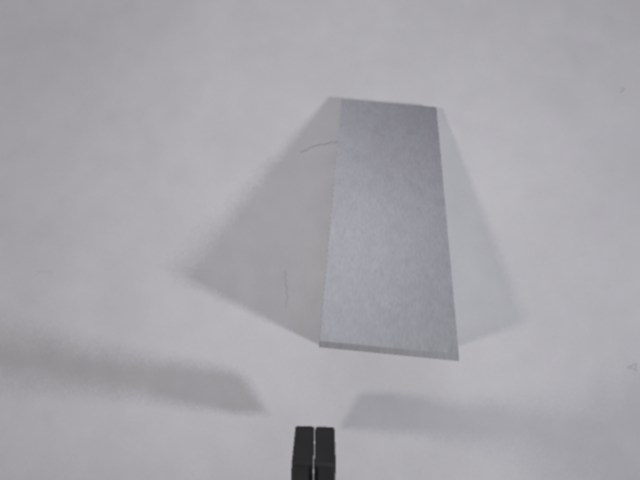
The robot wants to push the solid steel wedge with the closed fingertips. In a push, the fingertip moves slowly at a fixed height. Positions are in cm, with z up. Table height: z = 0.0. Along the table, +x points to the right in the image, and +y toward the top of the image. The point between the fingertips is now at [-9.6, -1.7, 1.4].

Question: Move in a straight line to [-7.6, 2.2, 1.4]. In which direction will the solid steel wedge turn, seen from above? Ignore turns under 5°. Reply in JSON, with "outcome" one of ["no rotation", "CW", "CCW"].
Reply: {"outcome": "no rotation"}
